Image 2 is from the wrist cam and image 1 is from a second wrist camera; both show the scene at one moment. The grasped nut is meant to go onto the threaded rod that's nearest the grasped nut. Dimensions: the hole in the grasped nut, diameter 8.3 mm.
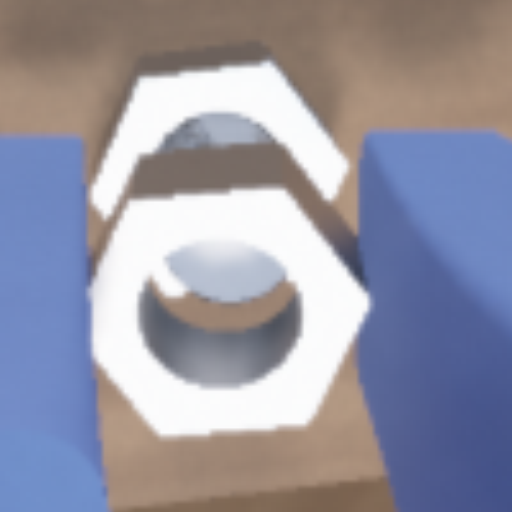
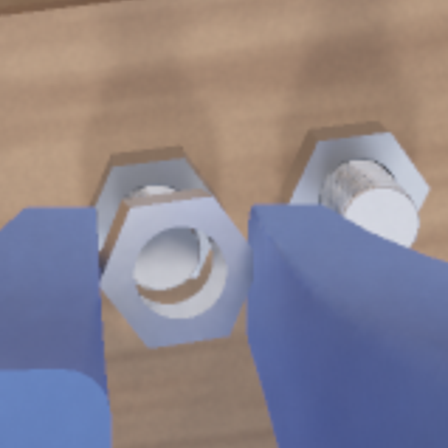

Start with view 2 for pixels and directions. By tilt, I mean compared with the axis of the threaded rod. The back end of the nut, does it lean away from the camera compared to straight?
No
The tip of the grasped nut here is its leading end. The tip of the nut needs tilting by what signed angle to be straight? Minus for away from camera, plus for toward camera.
+6°
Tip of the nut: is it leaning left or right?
Left.
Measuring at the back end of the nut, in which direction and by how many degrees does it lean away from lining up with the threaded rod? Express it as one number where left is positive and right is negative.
-6°
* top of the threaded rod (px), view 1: [231, 236]
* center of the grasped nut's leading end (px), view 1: [224, 258]
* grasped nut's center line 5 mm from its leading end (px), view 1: [221, 299]
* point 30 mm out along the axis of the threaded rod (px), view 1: [276, 439]
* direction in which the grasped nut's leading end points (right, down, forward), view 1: [0.06, -0.41, 0.91]
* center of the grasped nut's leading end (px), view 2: [169, 260]
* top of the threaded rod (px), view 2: [161, 252]
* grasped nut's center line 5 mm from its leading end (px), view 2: [177, 269]
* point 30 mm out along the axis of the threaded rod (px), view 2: [181, 362]
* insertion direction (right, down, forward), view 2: [-0.03, -0.30, 0.95]
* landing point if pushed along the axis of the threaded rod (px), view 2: [167, 250]
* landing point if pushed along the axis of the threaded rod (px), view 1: [220, 240]
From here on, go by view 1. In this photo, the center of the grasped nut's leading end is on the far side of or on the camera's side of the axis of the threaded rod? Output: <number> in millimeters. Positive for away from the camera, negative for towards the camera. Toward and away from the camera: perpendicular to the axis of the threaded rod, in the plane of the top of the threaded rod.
0
